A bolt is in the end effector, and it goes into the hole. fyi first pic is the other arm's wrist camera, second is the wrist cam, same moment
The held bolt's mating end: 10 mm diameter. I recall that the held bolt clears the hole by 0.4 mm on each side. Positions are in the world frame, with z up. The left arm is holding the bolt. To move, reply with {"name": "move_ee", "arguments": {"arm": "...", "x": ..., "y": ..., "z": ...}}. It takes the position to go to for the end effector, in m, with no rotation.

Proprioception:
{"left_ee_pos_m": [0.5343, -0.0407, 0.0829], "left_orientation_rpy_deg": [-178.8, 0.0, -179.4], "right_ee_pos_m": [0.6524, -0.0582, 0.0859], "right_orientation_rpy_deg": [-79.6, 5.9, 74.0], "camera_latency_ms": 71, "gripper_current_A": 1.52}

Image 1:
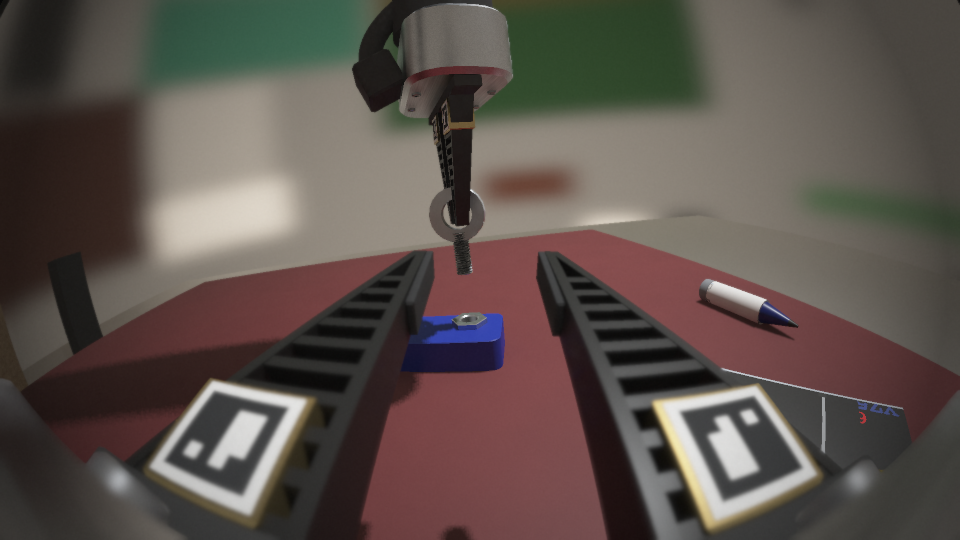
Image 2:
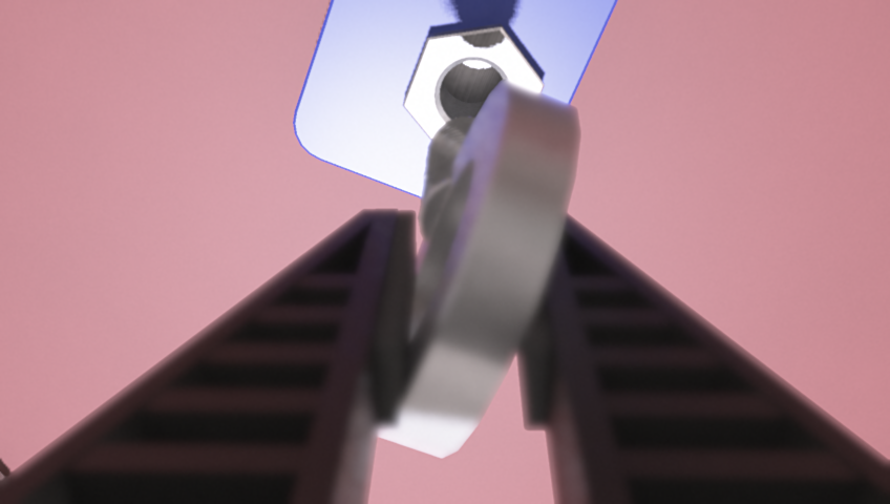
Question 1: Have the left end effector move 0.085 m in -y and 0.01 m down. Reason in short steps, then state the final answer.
Now at [0.5343, -0.0407, 0.0829]
Move by [0.0000, -0.0850, -0.0100]
x: 0.5343 + 0.0000 = 0.5343
y: -0.0407 - 0.0850 = -0.1257
z: 0.0829 - 0.0100 = 0.0729
Final answer: {"name": "move_ee", "arguments": {"arm": "left", "x": 0.5343, "y": -0.1257, "z": 0.0729}}
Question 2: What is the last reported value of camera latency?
71 ms
